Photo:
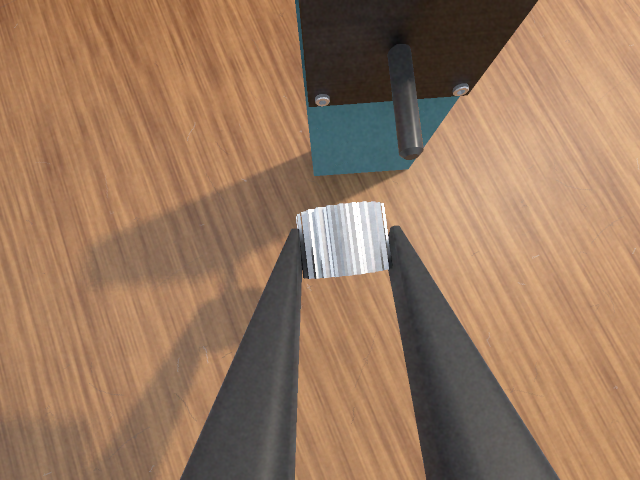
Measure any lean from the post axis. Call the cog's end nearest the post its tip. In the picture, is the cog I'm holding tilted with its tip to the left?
Yes

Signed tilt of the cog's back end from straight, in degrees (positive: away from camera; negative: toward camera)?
+6°

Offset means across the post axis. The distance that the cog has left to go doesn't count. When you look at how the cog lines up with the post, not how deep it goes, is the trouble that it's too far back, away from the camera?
Yes

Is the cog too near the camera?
No

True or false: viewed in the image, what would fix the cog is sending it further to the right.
True
